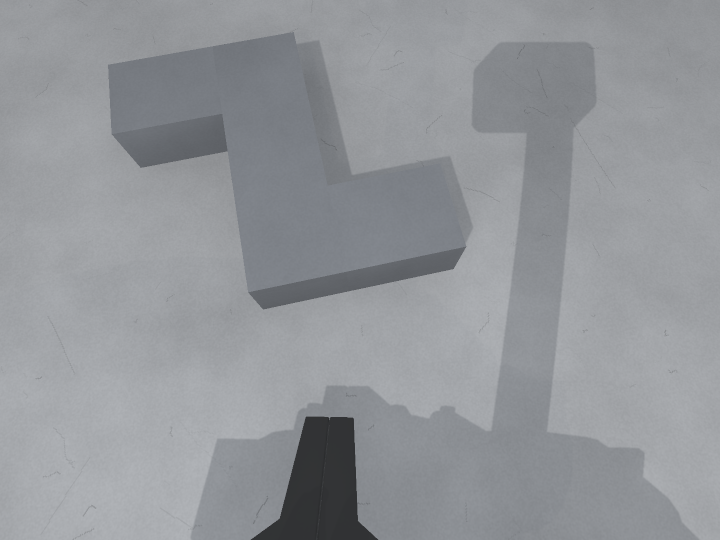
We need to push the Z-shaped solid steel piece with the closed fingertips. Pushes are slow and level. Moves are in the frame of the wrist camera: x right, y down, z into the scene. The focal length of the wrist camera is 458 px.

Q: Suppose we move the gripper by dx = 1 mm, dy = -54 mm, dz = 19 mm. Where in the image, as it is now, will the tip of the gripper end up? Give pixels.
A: (337, 245)

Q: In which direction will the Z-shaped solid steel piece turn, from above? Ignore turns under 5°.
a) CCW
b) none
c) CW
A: a

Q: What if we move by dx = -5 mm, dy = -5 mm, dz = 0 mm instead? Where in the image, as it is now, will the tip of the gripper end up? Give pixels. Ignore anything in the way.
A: (312, 412)
